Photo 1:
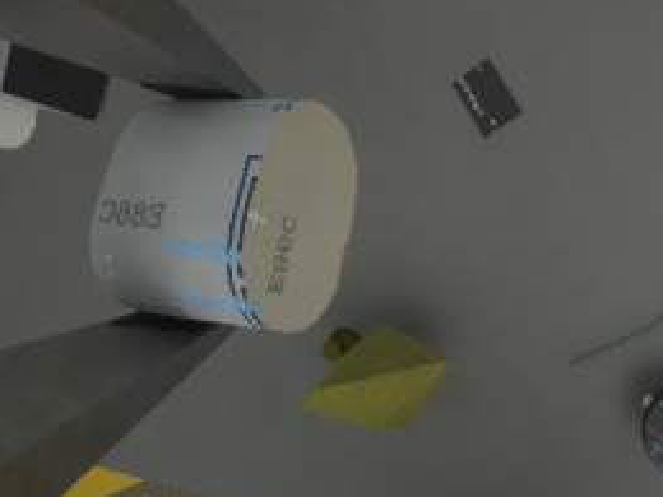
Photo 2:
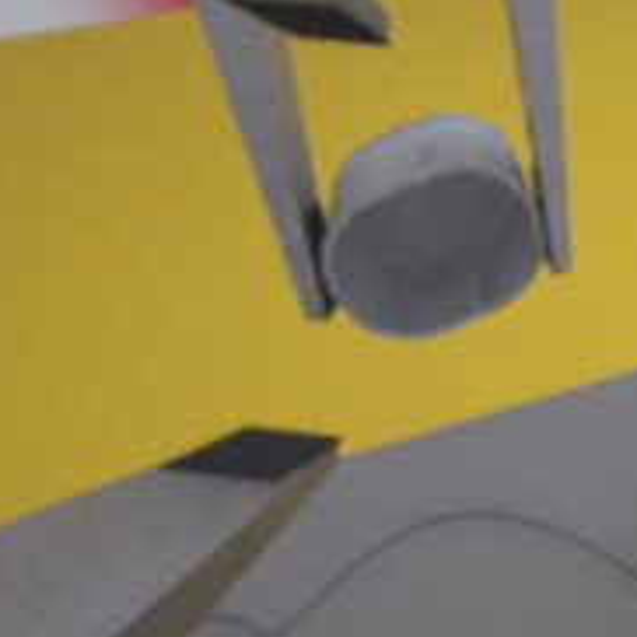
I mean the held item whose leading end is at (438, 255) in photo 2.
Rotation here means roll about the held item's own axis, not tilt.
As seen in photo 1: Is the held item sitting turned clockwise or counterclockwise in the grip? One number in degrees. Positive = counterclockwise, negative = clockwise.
-14

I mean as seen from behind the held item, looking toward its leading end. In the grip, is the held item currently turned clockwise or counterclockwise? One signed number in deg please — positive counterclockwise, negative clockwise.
-14

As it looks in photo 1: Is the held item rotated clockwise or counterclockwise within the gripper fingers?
clockwise
